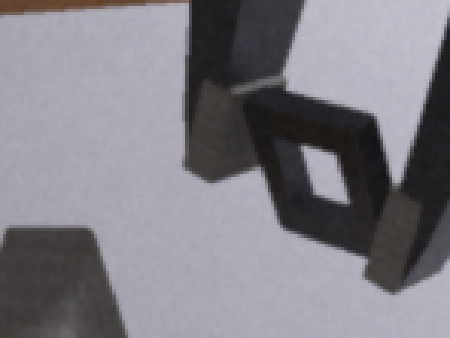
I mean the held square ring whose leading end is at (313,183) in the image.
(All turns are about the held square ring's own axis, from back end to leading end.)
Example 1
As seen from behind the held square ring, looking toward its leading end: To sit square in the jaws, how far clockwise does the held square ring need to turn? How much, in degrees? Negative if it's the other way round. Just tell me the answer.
-19.3
